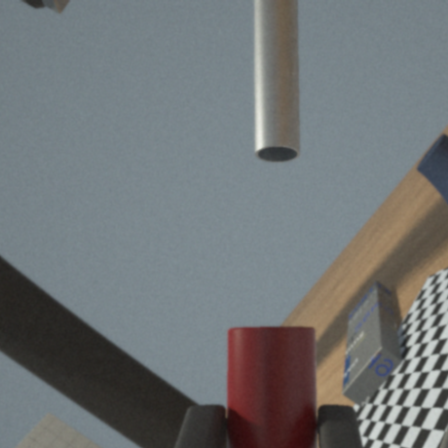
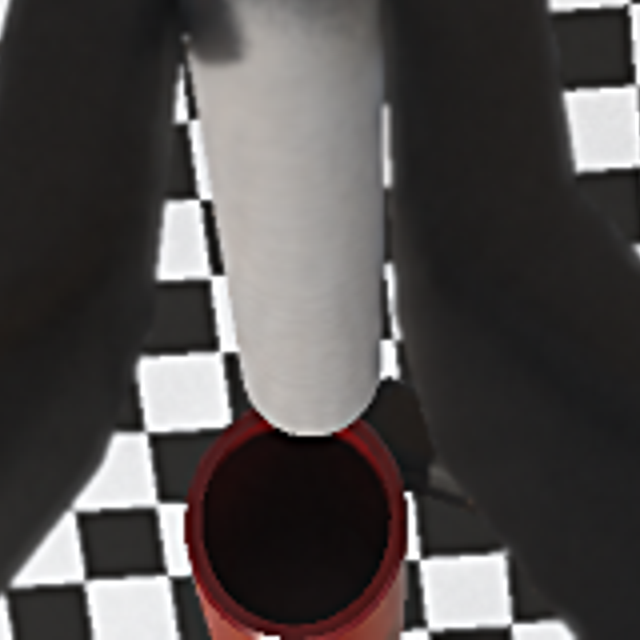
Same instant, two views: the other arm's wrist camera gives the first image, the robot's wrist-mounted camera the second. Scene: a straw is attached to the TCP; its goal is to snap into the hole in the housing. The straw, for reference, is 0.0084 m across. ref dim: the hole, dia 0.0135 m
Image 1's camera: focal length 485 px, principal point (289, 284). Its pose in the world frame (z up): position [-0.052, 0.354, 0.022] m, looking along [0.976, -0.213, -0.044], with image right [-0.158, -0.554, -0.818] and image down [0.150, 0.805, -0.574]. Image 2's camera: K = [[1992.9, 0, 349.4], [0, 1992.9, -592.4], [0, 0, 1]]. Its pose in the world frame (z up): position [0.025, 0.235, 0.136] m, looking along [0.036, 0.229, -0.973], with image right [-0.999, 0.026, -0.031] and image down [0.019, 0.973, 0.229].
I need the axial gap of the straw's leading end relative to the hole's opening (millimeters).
32 mm
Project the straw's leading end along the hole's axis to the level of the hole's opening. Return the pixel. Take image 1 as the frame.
(279, 327)
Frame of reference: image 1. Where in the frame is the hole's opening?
(271, 327)
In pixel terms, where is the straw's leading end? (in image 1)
(277, 154)
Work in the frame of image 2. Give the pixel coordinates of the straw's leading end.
(311, 359)
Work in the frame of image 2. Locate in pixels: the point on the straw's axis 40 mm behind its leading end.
(289, 80)
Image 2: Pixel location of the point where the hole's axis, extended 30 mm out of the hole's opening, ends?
(281, 390)
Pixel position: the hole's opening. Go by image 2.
(296, 516)
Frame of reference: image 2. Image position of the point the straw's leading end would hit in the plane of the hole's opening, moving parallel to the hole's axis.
(322, 498)
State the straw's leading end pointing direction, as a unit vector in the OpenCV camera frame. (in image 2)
[0.01, 0.67, 0.75]
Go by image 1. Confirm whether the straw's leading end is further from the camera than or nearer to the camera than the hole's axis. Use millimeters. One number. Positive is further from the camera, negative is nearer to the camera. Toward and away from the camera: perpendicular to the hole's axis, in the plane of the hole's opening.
-2
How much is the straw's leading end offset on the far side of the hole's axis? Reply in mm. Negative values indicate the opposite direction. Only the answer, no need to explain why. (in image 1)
-2
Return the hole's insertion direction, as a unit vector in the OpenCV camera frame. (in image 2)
[0.01, 0.67, 0.75]
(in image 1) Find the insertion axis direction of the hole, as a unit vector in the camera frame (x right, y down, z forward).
[0.01, 0.99, -0.12]
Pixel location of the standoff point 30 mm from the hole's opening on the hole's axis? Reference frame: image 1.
(270, 168)
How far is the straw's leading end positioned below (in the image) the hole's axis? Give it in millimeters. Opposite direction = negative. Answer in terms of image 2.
-1
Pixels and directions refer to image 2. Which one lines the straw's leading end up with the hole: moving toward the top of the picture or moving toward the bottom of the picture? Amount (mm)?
down, 1 mm
